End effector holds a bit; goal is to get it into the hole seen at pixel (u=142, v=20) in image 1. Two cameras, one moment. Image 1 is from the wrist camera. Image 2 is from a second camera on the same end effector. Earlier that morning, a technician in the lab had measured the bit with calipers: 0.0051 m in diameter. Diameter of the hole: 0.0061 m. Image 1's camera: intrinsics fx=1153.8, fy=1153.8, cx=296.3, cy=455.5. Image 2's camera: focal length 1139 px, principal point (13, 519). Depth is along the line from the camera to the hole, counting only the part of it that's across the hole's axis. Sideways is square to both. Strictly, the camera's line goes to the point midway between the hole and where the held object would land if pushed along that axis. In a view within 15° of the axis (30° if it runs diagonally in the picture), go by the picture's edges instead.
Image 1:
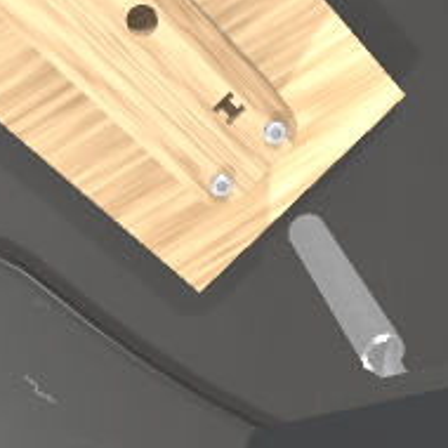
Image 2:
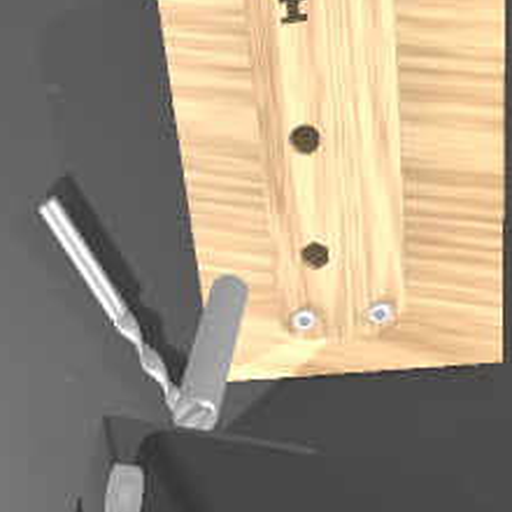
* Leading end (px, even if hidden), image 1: (305, 229)
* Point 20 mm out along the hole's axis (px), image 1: (159, 52)
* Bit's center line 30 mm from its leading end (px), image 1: (373, 338)
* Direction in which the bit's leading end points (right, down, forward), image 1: [-0.26, -0.57, 0.78]
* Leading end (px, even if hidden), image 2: (229, 289)
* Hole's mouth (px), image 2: (304, 140)
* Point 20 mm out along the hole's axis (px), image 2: (296, 176)
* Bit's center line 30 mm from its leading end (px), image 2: (199, 400)
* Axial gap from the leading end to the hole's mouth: 87 mm
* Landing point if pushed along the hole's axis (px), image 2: (283, 96)
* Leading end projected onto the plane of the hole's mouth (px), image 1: (187, 41)
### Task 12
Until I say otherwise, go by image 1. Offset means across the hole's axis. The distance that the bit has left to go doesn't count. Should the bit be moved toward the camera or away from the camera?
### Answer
toward the camera
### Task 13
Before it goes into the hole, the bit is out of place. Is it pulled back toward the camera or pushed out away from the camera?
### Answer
Pushed out
